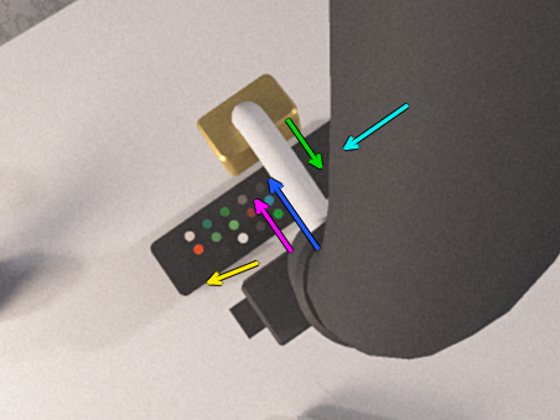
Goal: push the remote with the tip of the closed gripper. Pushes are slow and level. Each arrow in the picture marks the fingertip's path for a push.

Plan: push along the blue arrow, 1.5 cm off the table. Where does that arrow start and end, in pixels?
From (317, 248) to (270, 180)

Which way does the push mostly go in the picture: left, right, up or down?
up

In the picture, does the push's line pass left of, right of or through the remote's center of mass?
Right of it

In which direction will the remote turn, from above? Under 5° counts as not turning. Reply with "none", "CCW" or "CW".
CCW
